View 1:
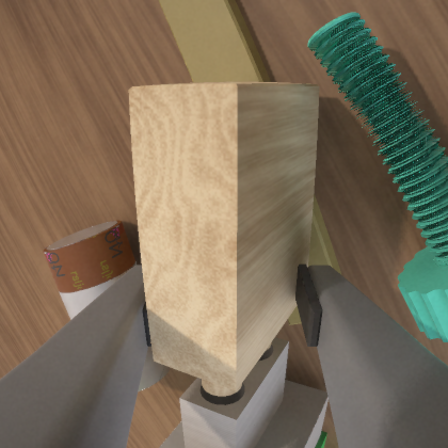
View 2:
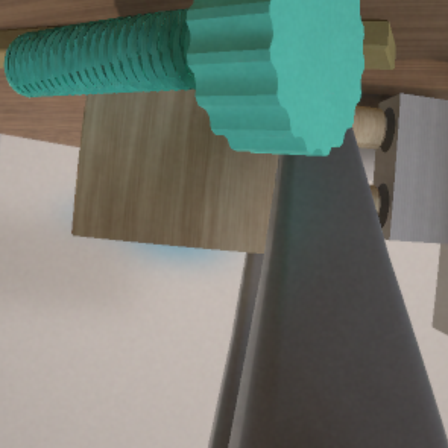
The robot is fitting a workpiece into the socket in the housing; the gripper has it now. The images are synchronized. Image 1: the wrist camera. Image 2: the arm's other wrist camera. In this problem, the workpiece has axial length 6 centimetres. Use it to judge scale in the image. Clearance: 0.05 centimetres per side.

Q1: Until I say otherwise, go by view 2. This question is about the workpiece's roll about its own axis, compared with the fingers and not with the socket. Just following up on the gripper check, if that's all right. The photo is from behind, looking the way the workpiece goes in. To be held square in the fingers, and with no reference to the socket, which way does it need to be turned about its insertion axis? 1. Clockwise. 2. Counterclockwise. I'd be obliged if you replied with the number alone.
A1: 2
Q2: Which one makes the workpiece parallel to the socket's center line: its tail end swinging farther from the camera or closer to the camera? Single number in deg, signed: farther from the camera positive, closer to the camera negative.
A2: -0.5
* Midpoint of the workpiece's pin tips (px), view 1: x=238, y=363
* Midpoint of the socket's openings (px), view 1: x=239, y=367
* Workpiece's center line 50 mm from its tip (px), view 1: x=240, y=136
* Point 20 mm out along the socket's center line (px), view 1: x=240, y=293
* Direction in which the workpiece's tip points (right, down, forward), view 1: [0.00, 0.90, 0.45]
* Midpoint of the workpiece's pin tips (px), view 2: x=377, y=167
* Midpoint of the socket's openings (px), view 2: x=384, y=167
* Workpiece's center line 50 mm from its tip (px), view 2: x=135, y=142
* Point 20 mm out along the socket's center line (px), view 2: x=291, y=158
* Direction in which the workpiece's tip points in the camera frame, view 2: [0.98, 0.10, 0.17]
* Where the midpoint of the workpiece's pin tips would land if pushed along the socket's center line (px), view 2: x=384, y=168
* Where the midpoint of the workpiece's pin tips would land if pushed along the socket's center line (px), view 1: x=238, y=368
